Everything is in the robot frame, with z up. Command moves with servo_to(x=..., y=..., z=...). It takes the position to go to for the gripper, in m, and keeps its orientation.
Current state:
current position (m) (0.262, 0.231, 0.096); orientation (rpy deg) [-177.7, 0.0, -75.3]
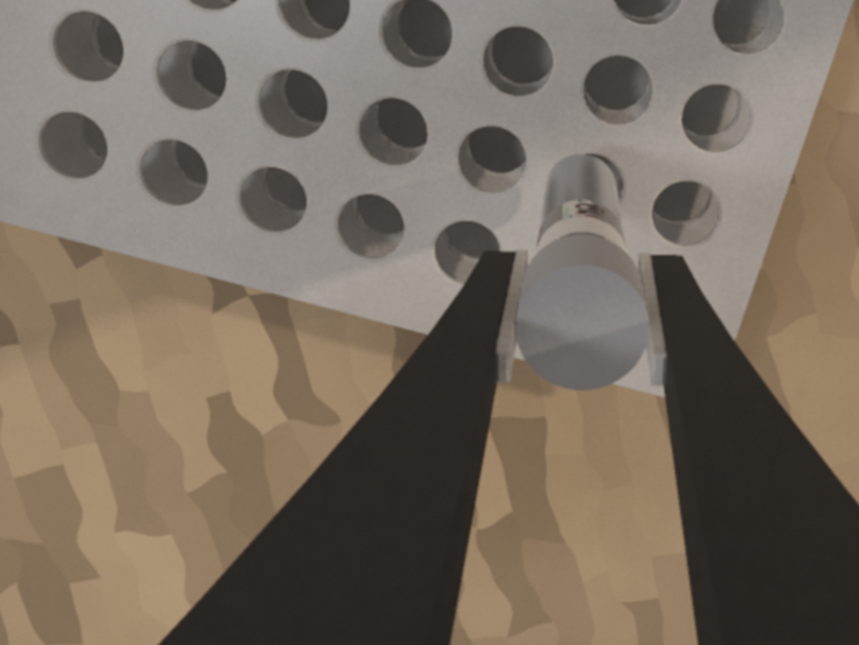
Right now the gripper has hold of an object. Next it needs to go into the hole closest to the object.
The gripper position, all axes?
(0.262, 0.231, 0.096)
